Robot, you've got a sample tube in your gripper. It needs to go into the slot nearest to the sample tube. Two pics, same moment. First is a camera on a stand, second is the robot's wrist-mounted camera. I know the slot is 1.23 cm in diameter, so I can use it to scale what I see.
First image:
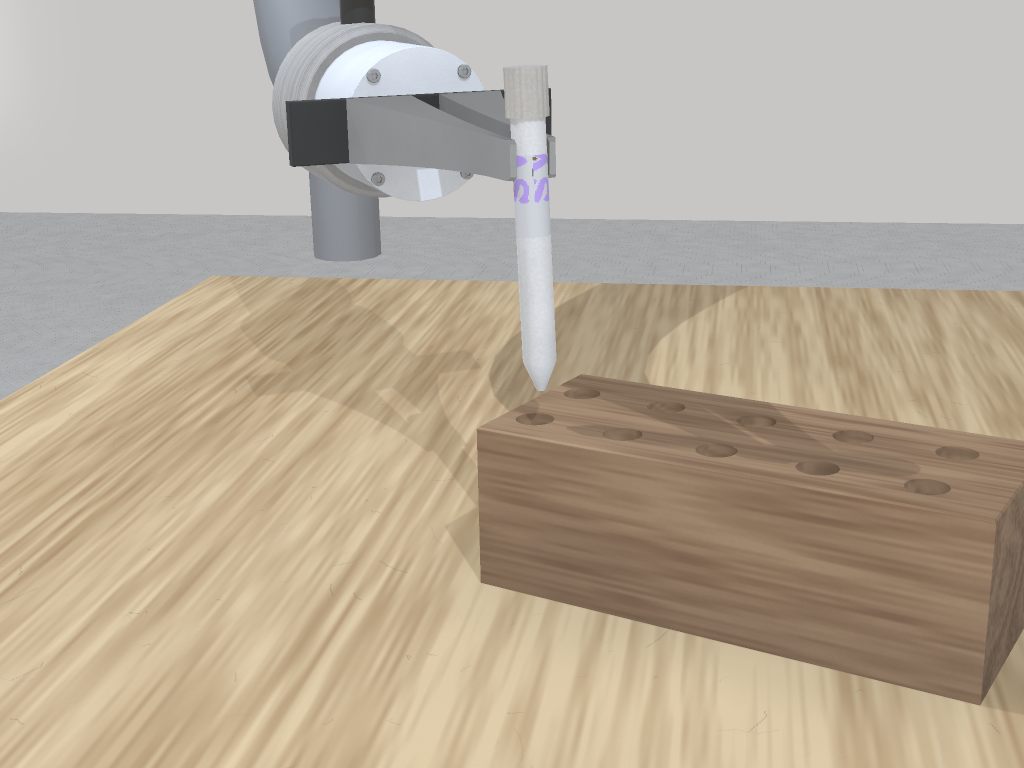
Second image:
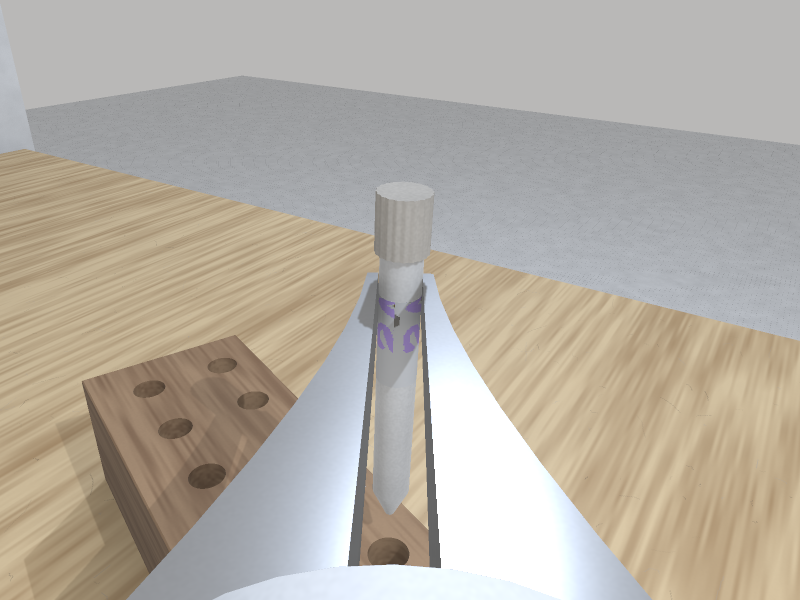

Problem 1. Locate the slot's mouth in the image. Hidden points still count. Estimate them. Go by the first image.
(535, 419)
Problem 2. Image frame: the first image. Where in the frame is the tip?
(541, 389)
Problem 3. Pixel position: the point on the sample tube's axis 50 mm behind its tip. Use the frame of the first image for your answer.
(533, 229)
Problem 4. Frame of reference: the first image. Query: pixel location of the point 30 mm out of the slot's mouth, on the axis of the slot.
(533, 326)
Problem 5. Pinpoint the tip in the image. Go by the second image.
(389, 511)
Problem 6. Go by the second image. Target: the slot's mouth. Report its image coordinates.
(388, 553)
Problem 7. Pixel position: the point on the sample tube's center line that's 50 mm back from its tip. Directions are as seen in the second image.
(396, 370)
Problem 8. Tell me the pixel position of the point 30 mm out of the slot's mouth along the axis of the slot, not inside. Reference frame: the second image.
(389, 474)
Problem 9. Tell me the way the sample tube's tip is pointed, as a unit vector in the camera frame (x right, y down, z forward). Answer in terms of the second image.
[-0.04, 0.88, 0.48]
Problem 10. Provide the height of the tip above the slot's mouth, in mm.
11.2 mm
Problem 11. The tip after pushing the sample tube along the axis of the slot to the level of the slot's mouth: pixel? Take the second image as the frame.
(389, 539)
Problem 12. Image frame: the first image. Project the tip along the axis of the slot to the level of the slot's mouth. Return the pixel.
(541, 424)
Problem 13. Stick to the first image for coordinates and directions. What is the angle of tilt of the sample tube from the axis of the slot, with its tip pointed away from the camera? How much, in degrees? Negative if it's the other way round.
-1
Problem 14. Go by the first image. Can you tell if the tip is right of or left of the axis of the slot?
right
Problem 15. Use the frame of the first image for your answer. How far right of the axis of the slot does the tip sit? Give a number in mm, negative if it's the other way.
+2.0
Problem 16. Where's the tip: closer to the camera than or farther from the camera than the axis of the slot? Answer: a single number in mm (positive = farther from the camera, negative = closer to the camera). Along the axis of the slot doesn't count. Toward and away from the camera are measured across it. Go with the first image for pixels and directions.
-5.1
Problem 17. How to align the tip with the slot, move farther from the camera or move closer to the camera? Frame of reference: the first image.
farther
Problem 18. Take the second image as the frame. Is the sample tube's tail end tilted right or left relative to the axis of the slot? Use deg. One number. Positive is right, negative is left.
+1
